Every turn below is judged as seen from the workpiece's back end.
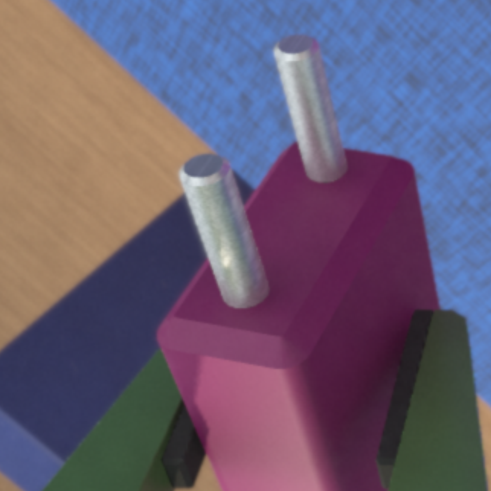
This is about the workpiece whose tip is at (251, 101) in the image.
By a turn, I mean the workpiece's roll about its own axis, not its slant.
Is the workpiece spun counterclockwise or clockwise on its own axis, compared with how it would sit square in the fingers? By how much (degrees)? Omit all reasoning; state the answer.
Counterclockwise, 12.6°

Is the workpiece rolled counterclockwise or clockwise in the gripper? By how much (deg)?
Counterclockwise, 12.6°
